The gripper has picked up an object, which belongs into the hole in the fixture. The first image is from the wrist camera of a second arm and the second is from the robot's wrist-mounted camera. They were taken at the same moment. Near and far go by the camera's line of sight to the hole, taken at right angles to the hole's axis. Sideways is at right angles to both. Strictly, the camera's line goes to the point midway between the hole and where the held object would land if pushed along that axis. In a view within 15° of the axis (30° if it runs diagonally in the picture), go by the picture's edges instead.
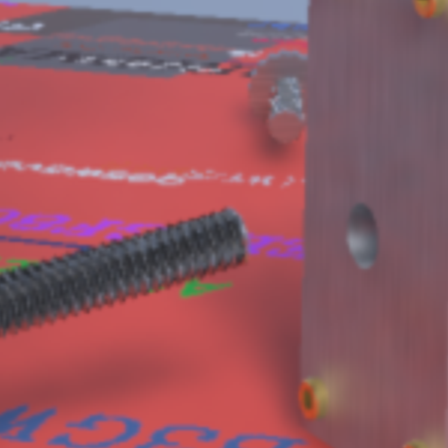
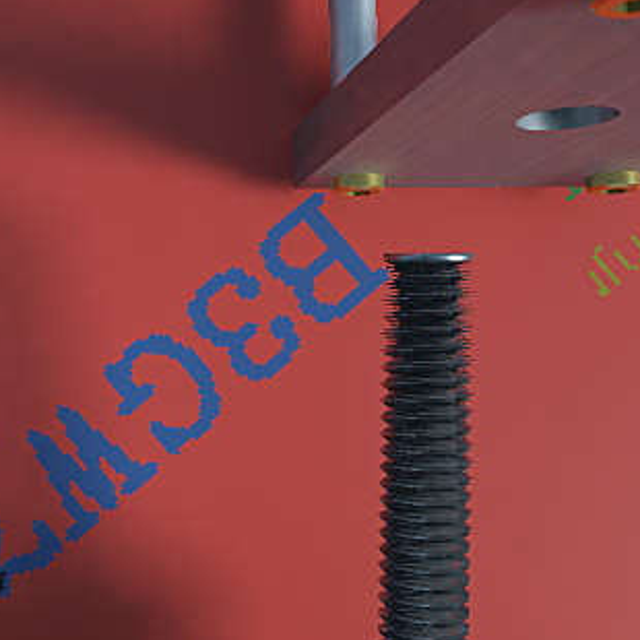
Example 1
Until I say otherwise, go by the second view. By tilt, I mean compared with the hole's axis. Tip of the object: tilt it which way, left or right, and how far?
3° to the left
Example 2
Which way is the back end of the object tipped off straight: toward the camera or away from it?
The back end is tipped away from the camera.
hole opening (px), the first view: (362, 235)
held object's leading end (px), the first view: (237, 236)
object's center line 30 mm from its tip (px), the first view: (6, 303)
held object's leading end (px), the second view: (428, 253)
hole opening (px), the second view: (567, 118)
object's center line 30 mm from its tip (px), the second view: (423, 587)
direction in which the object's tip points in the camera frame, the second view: [-0.01, -1.00, -0.07]
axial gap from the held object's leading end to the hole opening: 11.6 mm
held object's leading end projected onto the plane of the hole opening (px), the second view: (423, 123)
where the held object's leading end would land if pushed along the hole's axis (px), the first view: (318, 225)
